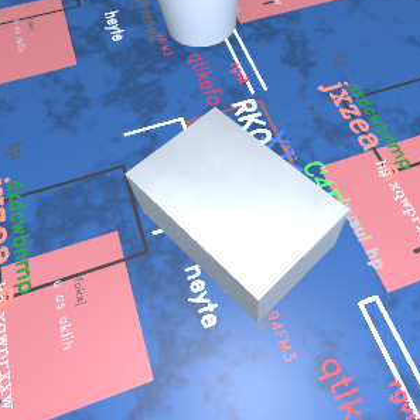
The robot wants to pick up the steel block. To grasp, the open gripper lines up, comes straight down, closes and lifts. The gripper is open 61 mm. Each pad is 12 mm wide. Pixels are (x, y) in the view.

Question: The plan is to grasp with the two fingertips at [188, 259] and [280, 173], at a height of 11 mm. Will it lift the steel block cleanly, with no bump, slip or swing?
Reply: Yes.
